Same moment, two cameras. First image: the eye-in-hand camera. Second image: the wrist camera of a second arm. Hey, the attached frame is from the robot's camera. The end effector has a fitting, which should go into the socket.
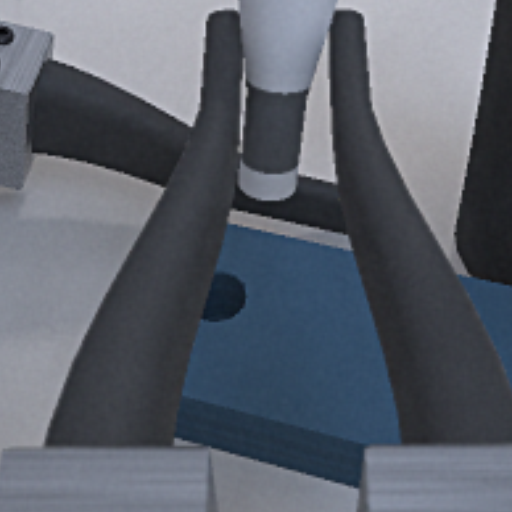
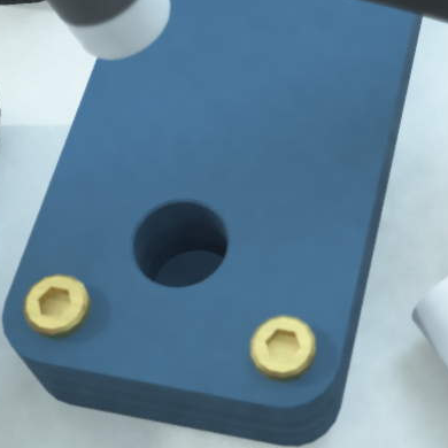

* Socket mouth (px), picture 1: (216, 296)
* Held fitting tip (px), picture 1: (266, 186)
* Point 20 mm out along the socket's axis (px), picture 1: (208, 214)
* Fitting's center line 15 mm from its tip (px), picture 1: (276, 93)
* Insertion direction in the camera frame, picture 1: [0.01, 0.74, 0.67]
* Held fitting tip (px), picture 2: (126, 22)
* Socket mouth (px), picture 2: (180, 242)
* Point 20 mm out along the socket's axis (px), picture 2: (147, 141)
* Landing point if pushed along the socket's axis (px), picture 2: (170, 167)
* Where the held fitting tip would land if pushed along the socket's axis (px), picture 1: (271, 291)

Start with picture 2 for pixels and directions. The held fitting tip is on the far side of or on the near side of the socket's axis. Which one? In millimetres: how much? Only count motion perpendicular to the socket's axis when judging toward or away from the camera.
8.8 mm to the far side

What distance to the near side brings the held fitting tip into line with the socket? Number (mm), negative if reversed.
8.8

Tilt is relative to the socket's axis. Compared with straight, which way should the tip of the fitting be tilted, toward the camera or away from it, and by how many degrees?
Away from the camera, 10.6°

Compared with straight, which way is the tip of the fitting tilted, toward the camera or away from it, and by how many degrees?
Toward the camera, 10.6°

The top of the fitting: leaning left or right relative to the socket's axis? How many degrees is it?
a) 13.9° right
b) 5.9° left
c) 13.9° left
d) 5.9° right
c

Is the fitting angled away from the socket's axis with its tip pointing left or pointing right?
Right

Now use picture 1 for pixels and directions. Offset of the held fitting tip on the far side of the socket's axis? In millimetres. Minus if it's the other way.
0.0

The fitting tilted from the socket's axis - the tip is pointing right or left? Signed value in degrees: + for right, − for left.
-8.0
